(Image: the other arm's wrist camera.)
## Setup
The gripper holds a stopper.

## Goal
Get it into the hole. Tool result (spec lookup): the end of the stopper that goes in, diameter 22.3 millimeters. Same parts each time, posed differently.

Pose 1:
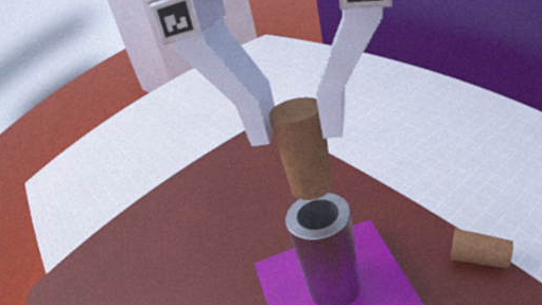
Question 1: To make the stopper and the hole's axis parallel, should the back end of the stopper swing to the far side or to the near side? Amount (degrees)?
near side, 2°
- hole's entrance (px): (317, 214)
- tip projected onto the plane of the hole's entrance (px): (318, 213)

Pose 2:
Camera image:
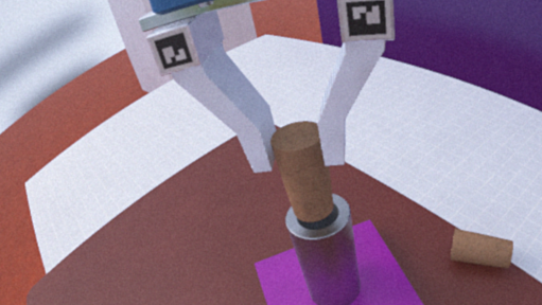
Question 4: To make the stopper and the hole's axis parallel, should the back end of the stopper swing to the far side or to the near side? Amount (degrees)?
0°
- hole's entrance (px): (317, 214)
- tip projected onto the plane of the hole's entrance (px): (316, 220)

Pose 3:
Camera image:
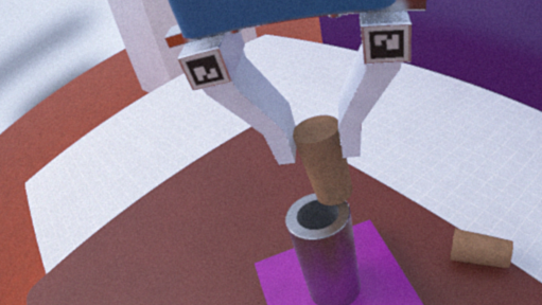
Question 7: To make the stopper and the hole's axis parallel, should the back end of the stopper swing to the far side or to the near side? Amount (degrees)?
far side, 2°
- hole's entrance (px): (317, 214)
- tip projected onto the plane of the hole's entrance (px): (334, 193)

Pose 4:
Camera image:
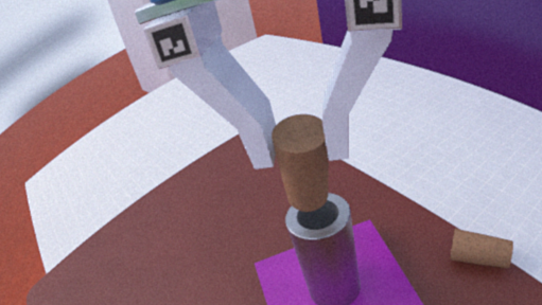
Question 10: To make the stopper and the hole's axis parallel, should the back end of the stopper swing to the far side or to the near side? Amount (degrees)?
far side, 12°
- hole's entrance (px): (317, 214)
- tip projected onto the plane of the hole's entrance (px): (312, 215)

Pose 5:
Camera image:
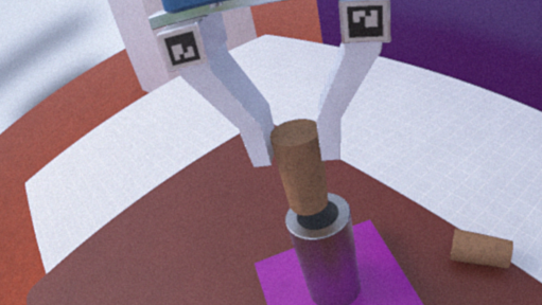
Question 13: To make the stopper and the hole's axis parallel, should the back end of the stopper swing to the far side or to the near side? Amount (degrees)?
0°
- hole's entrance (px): (317, 214)
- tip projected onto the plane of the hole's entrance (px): (311, 210)

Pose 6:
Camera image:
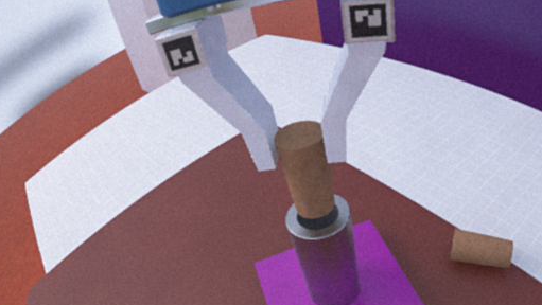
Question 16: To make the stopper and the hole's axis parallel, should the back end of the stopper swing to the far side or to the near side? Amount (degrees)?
0°
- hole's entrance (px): (317, 214)
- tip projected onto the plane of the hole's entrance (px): (317, 214)

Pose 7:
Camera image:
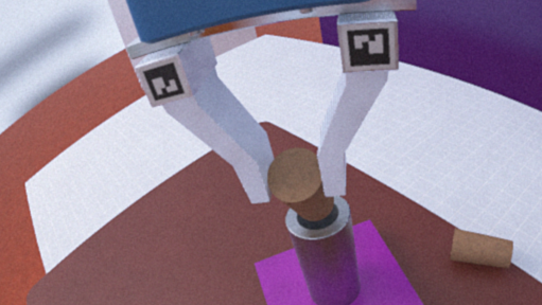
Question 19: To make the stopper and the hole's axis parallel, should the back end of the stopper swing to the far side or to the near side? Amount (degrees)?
far side, 31°
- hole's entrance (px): (317, 214)
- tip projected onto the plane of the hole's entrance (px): (317, 214)

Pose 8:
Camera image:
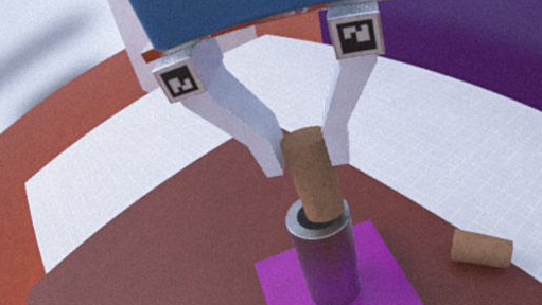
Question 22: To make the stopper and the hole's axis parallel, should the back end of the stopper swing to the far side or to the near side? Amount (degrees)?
near side, 10°
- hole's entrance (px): (317, 214)
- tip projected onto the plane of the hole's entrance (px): (326, 213)
